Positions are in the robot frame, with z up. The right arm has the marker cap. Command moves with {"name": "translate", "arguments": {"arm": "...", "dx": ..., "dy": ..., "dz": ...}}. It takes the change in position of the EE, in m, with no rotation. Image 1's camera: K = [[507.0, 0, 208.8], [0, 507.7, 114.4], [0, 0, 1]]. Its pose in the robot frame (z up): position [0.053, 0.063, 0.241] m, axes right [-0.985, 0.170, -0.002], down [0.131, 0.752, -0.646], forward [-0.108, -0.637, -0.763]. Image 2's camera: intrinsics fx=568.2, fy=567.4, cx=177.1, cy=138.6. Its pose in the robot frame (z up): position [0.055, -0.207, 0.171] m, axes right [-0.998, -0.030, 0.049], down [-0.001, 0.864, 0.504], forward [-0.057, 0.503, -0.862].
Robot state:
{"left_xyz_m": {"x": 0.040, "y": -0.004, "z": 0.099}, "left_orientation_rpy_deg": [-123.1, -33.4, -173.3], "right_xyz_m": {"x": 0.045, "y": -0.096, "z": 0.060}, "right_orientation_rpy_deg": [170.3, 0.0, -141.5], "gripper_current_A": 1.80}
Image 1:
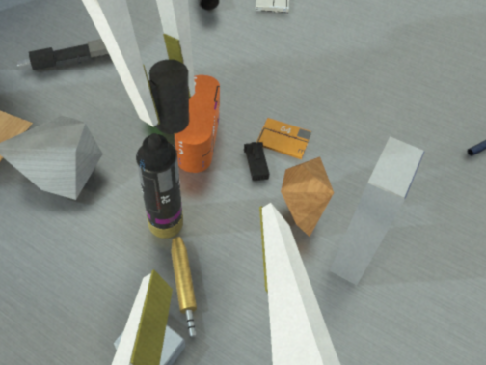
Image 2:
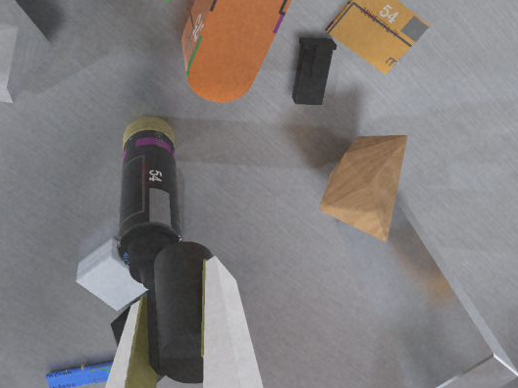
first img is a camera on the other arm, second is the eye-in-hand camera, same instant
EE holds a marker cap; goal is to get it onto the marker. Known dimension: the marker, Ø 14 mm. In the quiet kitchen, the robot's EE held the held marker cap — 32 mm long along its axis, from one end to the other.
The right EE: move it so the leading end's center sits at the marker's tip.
{"name": "translate", "arguments": {"arm": "right", "dx": 0.009, "dy": 0.008, "dz": 0.000}}

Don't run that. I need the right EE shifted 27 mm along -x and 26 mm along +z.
{"name": "translate", "arguments": {"arm": "right", "dx": -0.027, "dy": 0.000, "dz": 0.026}}
